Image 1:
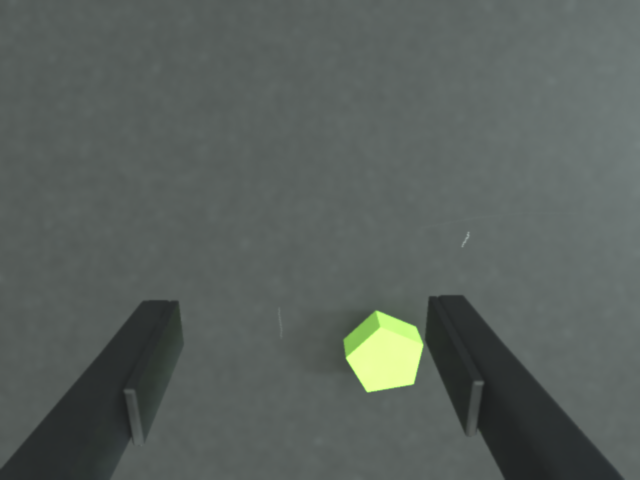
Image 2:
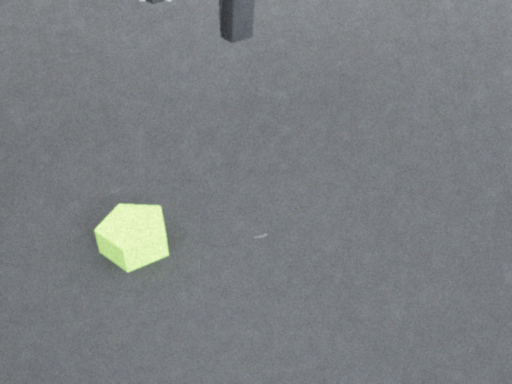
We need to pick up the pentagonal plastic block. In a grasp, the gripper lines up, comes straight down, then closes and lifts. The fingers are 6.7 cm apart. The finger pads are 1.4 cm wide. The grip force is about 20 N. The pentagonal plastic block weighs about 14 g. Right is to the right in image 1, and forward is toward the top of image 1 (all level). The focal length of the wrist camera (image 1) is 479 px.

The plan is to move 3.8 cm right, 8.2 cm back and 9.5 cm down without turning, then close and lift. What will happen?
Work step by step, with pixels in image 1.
Open fingertips: (314, 362) and (441, 359)
Their height above the table: 0.7 cm
Way in: clear.
The fingers overlap it by 1.0 cm from their tips.
Width at the pads: 3.4 cm
Once gripped, the pads press on it about 20° from head-on.
Weight: about 14 g
Center of mass: (383, 352), 0.6 cm horizontally from the middle of where it's gripped
The pads can hold that.
Answer: It's held firmly, and lifts cleanly.

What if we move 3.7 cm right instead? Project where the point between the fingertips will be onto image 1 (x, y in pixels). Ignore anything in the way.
(438, 317)

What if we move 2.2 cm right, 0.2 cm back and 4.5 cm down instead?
(364, 258)
